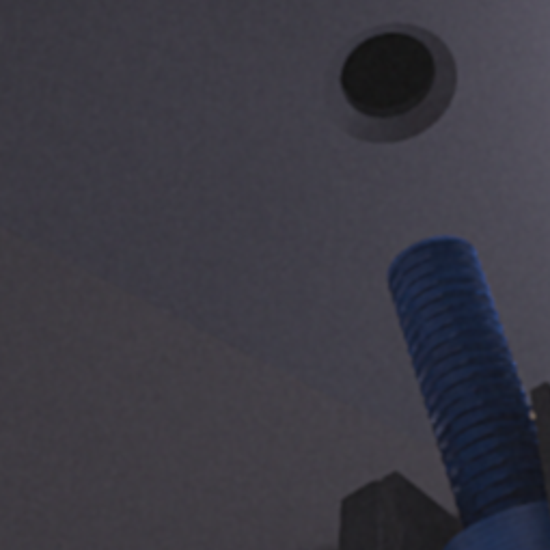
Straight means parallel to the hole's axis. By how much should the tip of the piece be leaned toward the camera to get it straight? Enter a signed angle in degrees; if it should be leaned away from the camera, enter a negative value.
-10°

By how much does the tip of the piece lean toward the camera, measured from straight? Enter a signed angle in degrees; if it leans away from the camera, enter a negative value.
10°

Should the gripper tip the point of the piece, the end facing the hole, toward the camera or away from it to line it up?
Away from it

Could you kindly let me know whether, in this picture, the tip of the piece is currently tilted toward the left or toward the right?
The tip is tilted toward the left.
